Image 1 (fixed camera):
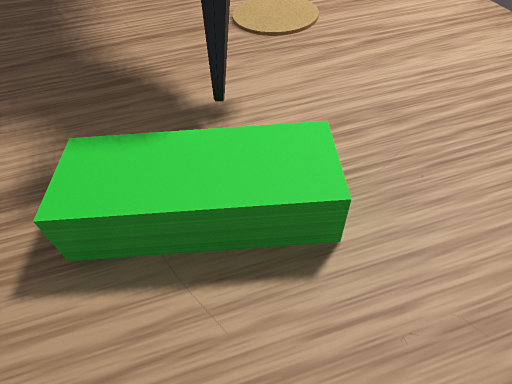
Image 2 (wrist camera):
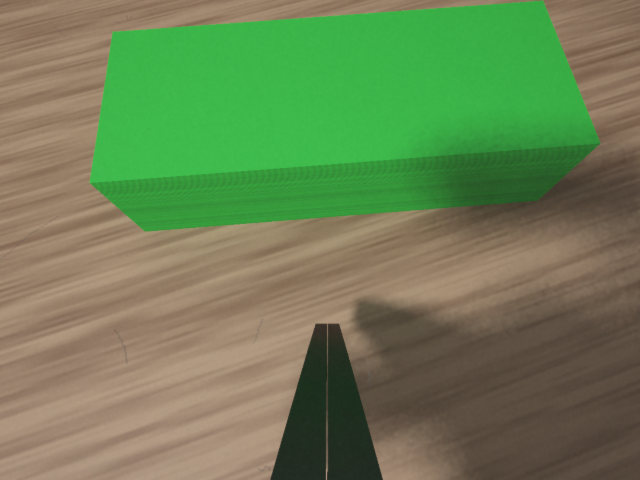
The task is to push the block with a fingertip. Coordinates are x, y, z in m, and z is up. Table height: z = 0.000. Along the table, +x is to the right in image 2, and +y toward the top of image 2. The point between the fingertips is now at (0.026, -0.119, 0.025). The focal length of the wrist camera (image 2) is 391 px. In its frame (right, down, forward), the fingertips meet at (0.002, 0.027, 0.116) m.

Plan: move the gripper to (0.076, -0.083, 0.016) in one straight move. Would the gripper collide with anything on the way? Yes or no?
No
